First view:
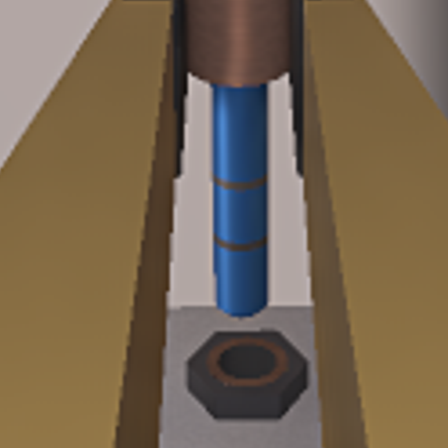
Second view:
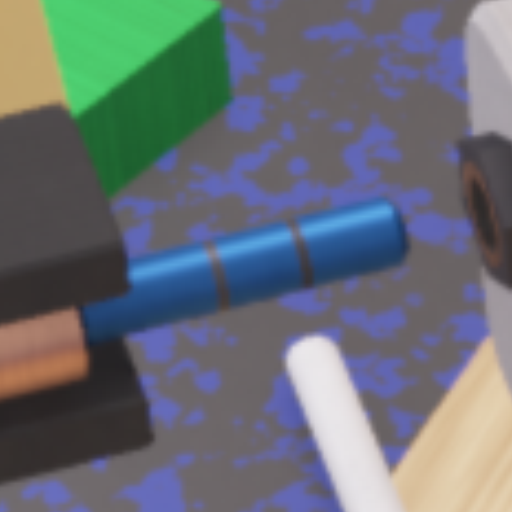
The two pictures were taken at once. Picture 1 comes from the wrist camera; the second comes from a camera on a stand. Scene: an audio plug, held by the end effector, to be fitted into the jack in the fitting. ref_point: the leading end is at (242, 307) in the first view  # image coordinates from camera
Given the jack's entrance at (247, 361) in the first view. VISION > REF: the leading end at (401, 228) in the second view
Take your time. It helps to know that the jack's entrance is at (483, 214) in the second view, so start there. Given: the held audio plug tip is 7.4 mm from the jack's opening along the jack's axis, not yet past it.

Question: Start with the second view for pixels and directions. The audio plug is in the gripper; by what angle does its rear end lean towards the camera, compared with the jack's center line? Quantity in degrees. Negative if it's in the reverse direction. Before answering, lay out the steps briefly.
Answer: If it were straight, the audio plug would be seen about 79° from end-on
It's seen about 78° from end-on
Its rear end leans 79 - 78 = 1° closer to the camera, so its leading end points farther from the camera
Answer: 1

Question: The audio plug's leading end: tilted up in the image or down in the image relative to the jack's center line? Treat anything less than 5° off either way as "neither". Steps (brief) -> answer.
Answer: Leading end at (401, 228)
30 mm back along its center line: (68, 312)
If it were straight, that would be at (68, 311)
The difference has a component of 0.5 px down in the image
At about 11.8 px/mm, that's 0.5 / 11.8 = 0.0 mm
Its rear end leans asin(0.0 / 30) = 0° that way
Answer: neither

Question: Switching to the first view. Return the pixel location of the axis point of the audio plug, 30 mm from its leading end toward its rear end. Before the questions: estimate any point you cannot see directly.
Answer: (239, 64)

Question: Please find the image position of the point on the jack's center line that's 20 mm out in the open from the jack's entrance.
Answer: (246, 207)

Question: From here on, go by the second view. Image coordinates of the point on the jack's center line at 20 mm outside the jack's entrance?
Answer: (263, 269)

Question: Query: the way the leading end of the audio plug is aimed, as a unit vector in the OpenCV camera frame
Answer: [0.97, -0.22, 0.12]

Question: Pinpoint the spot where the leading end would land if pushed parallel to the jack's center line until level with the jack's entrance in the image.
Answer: (482, 208)

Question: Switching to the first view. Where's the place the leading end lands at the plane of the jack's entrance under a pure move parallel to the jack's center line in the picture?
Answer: (242, 362)

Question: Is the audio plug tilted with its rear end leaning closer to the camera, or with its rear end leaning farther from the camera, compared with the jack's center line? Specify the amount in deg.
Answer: Farther, 1°

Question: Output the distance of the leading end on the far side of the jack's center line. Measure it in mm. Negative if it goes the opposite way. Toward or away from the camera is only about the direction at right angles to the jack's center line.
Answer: -0.2

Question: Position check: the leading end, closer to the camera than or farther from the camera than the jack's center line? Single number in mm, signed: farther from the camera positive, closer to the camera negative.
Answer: -0.2
